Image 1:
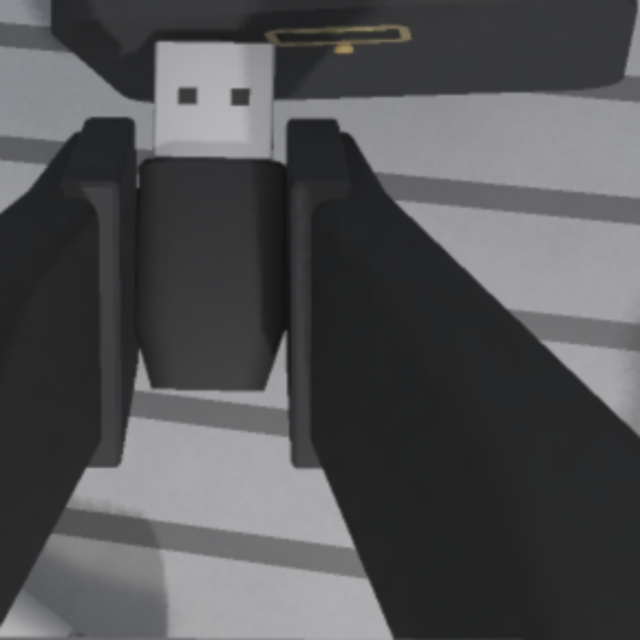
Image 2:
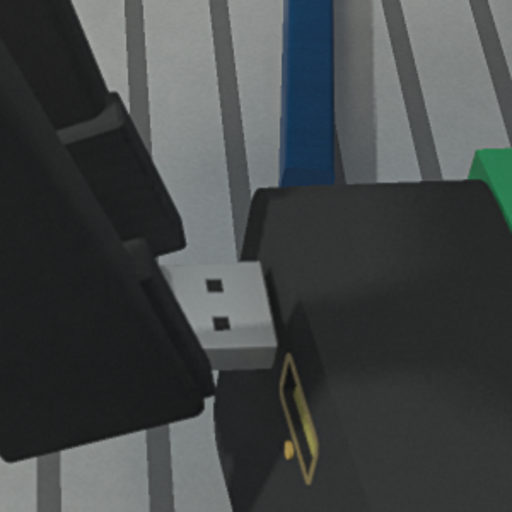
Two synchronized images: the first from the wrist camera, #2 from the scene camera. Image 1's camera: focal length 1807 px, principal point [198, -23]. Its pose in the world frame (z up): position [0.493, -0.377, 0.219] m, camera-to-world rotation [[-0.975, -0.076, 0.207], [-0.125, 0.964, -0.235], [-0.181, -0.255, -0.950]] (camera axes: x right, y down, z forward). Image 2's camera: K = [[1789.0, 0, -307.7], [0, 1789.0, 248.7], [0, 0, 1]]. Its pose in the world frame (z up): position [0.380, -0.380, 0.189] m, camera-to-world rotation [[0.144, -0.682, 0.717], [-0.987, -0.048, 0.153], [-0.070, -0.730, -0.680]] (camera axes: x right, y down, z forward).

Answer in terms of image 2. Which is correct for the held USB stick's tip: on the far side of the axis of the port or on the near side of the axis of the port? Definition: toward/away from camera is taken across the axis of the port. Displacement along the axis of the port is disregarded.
far side
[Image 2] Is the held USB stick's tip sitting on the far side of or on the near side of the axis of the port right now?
far side
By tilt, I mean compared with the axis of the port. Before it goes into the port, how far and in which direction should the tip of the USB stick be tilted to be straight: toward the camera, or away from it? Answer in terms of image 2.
3° away from the camera
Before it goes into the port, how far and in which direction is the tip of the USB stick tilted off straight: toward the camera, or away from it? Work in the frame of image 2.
3° toward the camera
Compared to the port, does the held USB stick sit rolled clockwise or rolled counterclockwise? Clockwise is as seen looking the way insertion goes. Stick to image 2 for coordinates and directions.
clockwise
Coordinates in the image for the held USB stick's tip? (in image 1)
[215, 44]
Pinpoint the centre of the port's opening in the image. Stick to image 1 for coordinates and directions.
[338, 35]
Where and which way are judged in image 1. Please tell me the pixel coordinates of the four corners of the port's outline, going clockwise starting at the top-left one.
[273, 32], [398, 27], [402, 38], [280, 43]
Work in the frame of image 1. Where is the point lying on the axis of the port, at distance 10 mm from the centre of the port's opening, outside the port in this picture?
[340, 131]
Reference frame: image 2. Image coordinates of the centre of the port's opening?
[298, 417]
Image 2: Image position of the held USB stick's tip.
[267, 314]
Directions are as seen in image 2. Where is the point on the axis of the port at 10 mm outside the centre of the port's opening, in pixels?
[205, 420]
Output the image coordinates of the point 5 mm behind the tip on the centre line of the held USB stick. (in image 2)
[221, 316]
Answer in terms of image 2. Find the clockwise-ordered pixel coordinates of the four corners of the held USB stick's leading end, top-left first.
[261, 260], [279, 346], [273, 369], [255, 283]
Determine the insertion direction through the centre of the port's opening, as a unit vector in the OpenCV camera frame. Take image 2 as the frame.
[1.00, -0.04, -0.06]
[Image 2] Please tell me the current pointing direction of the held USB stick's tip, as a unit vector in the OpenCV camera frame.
[0.99, -0.04, -0.11]
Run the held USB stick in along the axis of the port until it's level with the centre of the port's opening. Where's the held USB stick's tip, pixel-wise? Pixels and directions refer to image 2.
[279, 313]
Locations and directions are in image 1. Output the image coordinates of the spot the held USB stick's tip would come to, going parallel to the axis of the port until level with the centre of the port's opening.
[215, 31]
